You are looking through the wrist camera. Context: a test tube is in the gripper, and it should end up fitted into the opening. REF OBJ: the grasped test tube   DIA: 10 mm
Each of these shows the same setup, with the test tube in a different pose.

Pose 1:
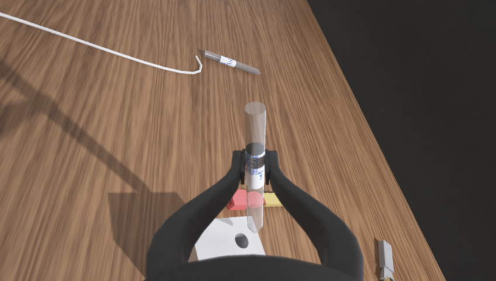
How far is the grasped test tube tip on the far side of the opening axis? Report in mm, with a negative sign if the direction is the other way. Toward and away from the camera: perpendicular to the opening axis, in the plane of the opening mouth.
2.7
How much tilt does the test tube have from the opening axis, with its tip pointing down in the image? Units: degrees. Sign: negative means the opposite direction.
25
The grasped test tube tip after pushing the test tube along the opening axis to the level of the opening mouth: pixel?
[244, 239]
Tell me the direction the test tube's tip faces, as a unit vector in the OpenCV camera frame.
[0.01, 0.74, 0.68]
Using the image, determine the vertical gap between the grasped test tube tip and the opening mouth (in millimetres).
12.5 mm

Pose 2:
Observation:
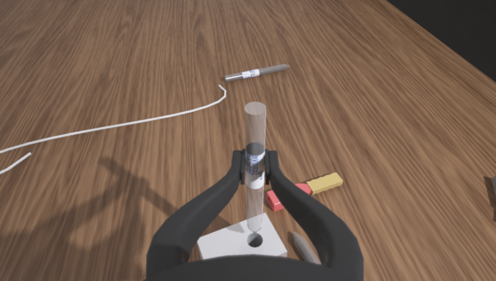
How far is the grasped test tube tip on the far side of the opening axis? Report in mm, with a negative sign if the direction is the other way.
0.0
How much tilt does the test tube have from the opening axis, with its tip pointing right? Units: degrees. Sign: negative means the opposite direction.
0
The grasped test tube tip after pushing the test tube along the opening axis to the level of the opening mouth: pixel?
[254, 240]
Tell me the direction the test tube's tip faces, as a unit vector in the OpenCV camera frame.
[0.01, 0.74, 0.68]
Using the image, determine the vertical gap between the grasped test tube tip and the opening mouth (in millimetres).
10.4 mm

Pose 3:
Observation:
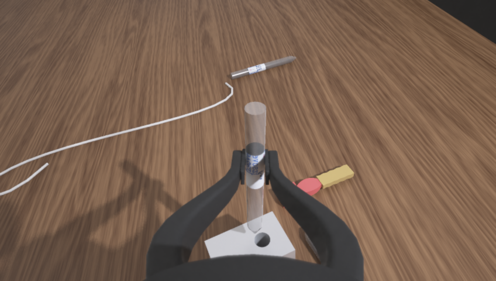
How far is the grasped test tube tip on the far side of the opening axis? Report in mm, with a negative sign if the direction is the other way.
0.8
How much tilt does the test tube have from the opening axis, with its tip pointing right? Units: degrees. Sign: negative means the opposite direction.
-5
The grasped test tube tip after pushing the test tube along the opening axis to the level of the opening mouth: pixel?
[256, 239]
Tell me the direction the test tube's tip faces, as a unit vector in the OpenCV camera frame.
[0.01, 0.74, 0.68]
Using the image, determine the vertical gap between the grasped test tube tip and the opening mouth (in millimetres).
10.4 mm

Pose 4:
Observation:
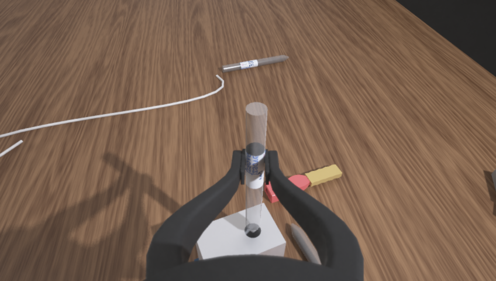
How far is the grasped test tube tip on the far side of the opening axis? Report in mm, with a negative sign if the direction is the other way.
-0.4
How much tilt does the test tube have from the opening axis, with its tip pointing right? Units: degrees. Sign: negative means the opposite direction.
0
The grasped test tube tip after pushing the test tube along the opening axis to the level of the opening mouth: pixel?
[253, 231]
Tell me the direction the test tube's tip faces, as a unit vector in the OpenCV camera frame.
[0.00, 0.73, 0.69]
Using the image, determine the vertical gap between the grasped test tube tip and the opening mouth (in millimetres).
0.2 mm

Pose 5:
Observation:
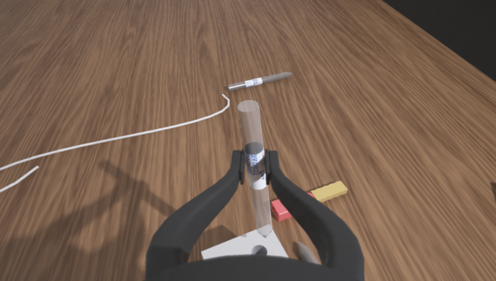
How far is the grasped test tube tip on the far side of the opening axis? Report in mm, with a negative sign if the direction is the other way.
1.6
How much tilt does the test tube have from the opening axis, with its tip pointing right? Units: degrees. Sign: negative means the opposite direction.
4
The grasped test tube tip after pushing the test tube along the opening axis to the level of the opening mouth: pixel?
[265, 250]
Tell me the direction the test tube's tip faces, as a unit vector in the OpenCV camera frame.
[0.11, 0.77, 0.63]
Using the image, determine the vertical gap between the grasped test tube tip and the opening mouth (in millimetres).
17.6 mm
